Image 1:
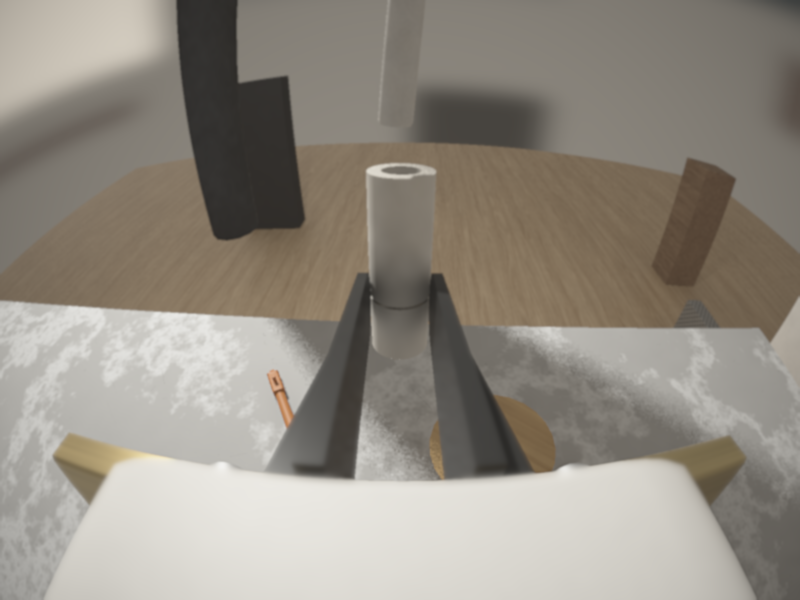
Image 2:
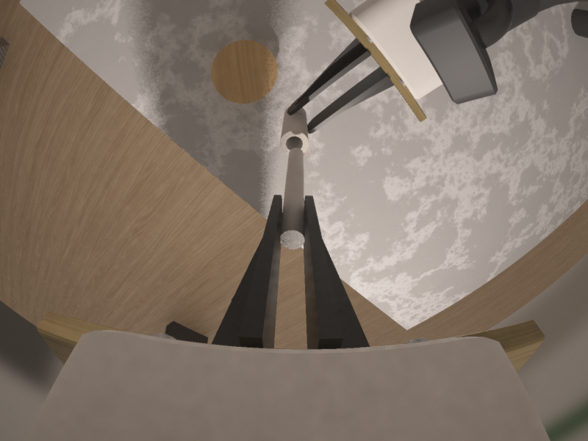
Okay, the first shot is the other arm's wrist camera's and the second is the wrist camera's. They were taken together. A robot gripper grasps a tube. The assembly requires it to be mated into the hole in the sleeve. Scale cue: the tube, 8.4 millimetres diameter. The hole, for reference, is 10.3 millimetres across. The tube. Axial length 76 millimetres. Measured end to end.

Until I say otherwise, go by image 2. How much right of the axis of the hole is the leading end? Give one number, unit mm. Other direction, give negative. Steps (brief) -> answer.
Leading end at [296, 153], hole at [294, 143]
Gap along the axis ≈ 11.6 mm
Pushed straight in, it lands at [296, 145]
Its miss has a component of 2.1 px right
Scale that way ≈ 1.64 px/mm
Offset = 2.1 / 1.64 = 1.3 mm
Final answer: +1.3
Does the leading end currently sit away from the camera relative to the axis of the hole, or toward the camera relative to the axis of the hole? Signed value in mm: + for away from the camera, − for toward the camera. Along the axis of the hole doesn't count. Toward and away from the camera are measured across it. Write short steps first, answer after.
Image 2: leading end at [296, 153], hole at [294, 143]
Image 1: leading end at [395, 124], hole at [401, 170]
Let g be the gap along the axis, d the offset away from image 2's camera, and s the offset to the right in image 2
s ≈ 1.3 mm
In image 2 it looks 5.8 mm out along the axis: 0.42 g + 0.91 d - 0.01 s = 5.8
In image 1 it looks 11.3 mm out along the axis: 0.98 g + 0.16 d - 0.16 s = 11.3
Solving: g = 11.6 mm, d = 1.0 mm
Final answer: +1.0
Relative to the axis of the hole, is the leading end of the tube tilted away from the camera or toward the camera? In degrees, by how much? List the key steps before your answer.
If it were straight, the tube would be seen about 27° from end-on
It's seen about 22° from end-on
Its tail end leans 27 - 22 = 5° toward the camera, so its leading end points away from the camera
Final answer: 5° away
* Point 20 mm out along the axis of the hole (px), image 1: [402, 91]
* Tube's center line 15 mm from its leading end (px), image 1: [400, 64]
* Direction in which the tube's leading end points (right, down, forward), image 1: [-0.09, 0.81, 0.59]
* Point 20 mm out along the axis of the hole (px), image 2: [293, 159]
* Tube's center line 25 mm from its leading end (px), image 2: [295, 172]
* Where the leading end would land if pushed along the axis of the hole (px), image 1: [394, 170]
